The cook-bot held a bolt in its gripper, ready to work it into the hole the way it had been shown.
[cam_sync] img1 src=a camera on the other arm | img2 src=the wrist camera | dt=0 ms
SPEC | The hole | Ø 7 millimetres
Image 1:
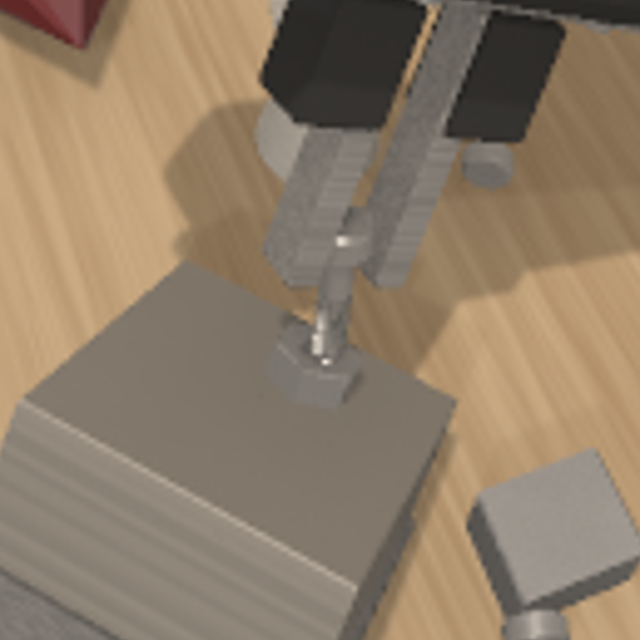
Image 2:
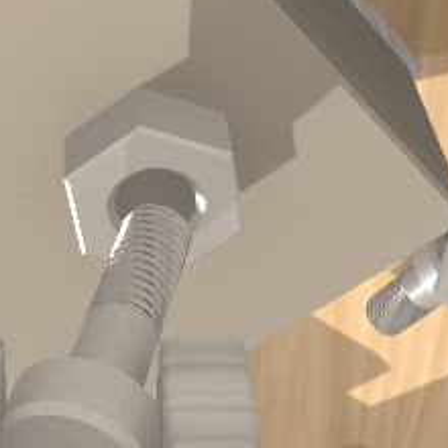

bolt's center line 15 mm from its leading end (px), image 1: [336, 276]
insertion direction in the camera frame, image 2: [0.00, -0.47, 0.88]
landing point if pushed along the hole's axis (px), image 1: [326, 356]
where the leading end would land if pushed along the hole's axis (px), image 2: [157, 223]
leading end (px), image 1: [328, 351]
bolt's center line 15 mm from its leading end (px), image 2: [111, 356]
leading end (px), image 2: [158, 230]
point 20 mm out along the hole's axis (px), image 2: [170, 389]
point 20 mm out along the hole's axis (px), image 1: [361, 247]

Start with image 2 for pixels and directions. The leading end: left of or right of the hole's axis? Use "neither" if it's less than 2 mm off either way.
neither

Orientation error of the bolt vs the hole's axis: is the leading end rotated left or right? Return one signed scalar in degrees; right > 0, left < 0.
16

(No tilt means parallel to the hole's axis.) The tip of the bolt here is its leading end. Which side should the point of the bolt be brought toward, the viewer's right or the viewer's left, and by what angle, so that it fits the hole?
The viewer's left, 16°
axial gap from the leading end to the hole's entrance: 1 mm
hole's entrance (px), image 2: [155, 207]

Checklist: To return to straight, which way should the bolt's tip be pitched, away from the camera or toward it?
The tip should be pitched 2° toward the camera.

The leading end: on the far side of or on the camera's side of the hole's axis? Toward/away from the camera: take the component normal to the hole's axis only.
far side
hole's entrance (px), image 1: [320, 349]

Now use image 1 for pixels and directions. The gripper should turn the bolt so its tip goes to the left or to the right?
So the tip goes to the left.

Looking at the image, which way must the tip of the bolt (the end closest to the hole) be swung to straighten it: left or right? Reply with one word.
left
